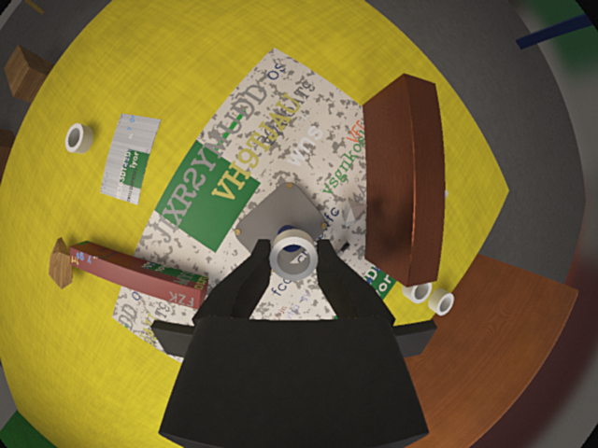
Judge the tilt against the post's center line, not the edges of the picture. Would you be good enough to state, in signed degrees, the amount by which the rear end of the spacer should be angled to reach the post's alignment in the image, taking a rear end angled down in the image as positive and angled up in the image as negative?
-6°

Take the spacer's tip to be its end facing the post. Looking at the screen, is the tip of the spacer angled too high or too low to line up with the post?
Too high

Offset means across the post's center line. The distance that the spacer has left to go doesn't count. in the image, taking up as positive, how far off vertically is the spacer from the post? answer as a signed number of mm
-4 mm

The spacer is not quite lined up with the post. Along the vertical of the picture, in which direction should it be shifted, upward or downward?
Upward

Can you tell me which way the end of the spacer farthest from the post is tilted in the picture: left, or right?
Left

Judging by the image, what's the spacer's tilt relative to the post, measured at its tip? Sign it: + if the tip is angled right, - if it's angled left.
8°
